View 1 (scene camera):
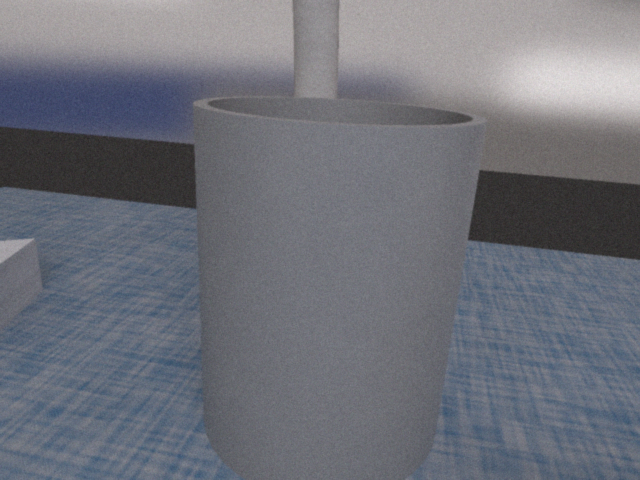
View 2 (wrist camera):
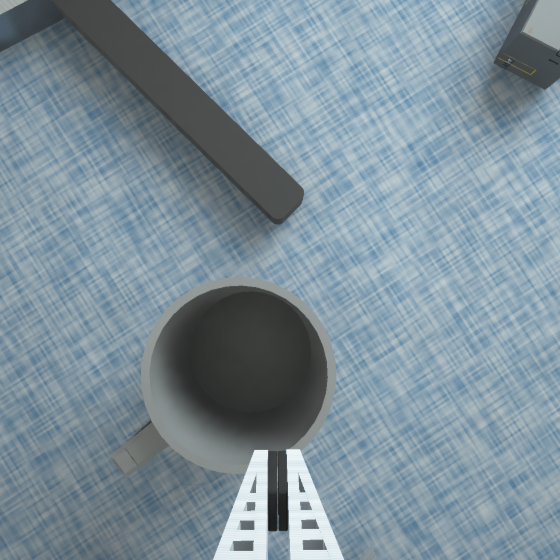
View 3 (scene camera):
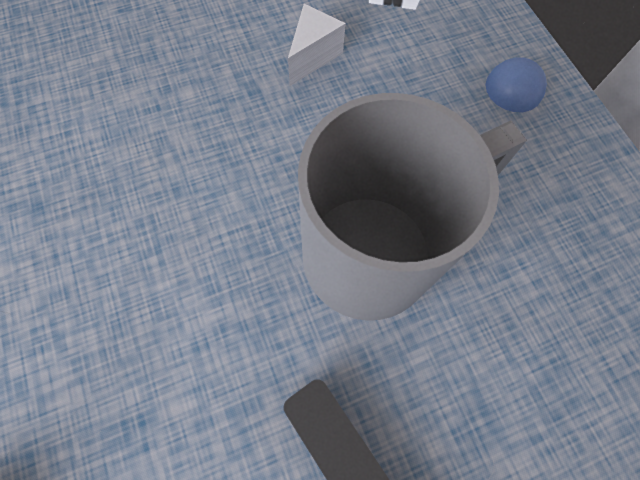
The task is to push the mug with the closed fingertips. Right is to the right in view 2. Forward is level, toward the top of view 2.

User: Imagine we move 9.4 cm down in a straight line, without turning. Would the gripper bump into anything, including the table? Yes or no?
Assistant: Yes
